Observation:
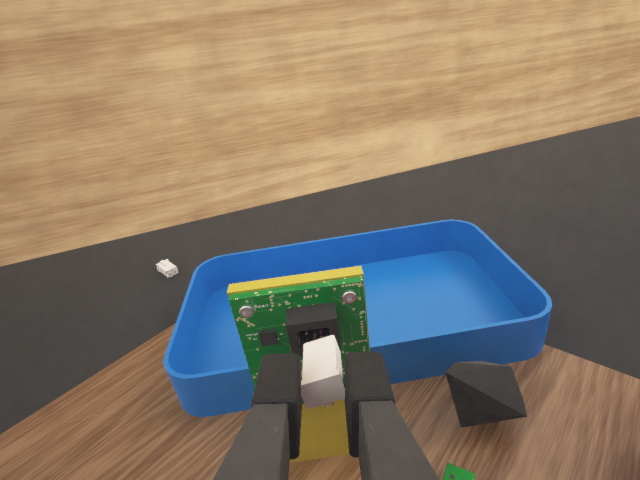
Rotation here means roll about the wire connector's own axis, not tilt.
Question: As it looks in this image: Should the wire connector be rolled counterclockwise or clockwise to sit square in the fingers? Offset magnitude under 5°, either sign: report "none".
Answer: clockwise
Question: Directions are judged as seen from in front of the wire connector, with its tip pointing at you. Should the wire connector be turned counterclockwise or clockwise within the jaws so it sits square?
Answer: counterclockwise
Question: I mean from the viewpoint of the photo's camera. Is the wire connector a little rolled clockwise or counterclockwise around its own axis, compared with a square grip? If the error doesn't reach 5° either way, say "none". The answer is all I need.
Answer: counterclockwise
